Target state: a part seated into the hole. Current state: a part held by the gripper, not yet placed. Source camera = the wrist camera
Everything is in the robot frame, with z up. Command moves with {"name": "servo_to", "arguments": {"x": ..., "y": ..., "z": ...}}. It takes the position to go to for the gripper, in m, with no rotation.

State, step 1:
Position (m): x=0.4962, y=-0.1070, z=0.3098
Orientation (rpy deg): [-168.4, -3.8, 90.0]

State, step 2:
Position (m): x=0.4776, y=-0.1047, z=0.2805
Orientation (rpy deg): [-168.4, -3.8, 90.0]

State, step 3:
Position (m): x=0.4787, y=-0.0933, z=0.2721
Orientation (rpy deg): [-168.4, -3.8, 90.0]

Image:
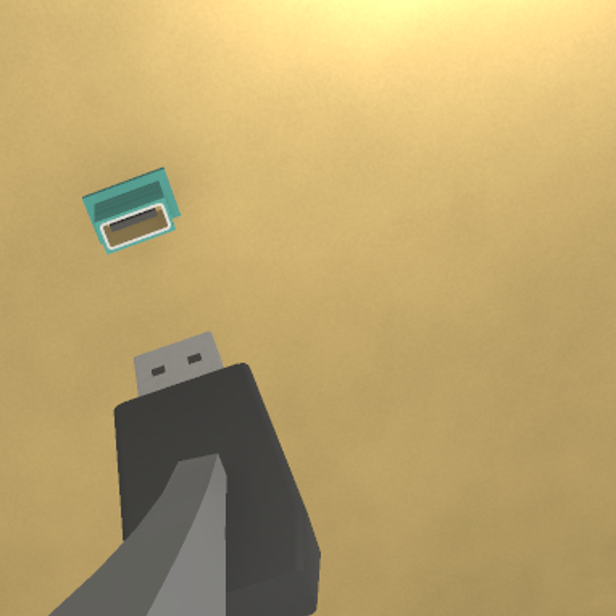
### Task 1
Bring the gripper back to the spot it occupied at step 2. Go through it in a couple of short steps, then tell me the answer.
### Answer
Now at x=0.4787, y=-0.0933, z=0.2721
Move by x=-0.0011, y=-0.0114, z=0.0084
x: 0.4787 - 0.0011 = 0.4776
y: -0.0933 - 0.0114 = -0.1047
z: 0.2721 + 0.0084 = 0.2805
So: {"name": "servo_to", "arguments": {"x": 0.4776, "y": -0.1047, "z": 0.2805}}
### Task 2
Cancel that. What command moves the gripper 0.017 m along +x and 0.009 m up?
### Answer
{"name": "servo_to", "arguments": {"x": 0.4957, "y": -0.0933, "z": 0.2811}}
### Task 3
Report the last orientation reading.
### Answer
[-168.4, -3.8, 90.0]
